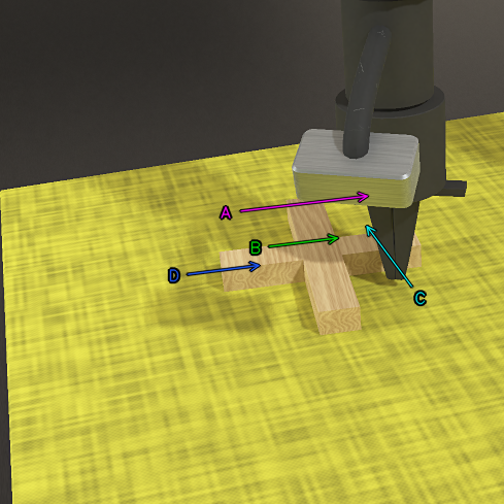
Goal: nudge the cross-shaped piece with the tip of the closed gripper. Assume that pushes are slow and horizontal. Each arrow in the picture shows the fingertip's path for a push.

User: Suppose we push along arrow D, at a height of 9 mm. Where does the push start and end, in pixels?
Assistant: From (187, 274) to (258, 265)

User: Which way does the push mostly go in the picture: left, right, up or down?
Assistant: right

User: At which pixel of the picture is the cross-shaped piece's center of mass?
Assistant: (320, 259)

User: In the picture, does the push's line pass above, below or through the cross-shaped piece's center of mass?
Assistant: Through it

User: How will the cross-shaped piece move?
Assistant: It slides along with almost no turn.
